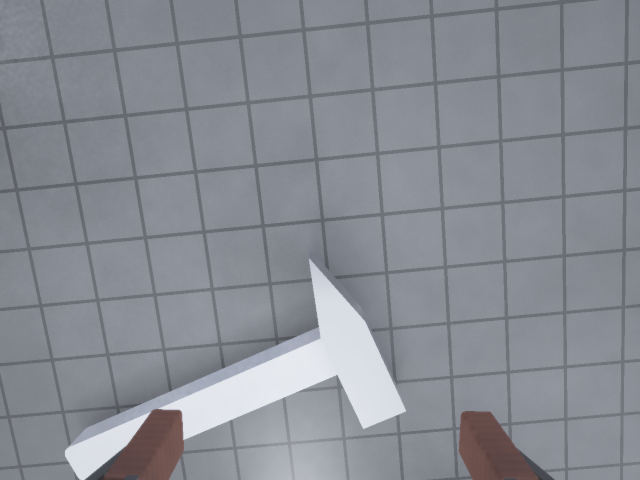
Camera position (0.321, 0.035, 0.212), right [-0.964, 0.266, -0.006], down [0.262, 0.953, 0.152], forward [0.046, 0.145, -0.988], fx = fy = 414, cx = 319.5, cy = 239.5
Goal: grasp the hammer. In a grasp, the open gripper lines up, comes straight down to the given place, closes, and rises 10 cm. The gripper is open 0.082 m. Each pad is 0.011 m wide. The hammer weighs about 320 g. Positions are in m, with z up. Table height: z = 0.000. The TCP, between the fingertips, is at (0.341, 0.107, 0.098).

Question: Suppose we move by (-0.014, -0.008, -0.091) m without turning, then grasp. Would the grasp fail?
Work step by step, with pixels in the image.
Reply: Open fingertips: (263, 301) and (424, 302)
Their height above the table: 0.007 m
Way in: clear.
The fingers overlap it by 0.016 m from their tips.
Width at the pads: 0.022 m
Once gripped, the pads press on it about 15° from head-on.
Weight: about 320 g
Center of mass: (338, 353), 0.026 m horizontally from the middle of where it's gripped
The pads can hold that.
Answer: No.

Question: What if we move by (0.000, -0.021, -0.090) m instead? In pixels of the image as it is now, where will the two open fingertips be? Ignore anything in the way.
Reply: (229, 286) and (392, 287)

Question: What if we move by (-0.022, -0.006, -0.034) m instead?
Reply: (264, 348) and (483, 349)
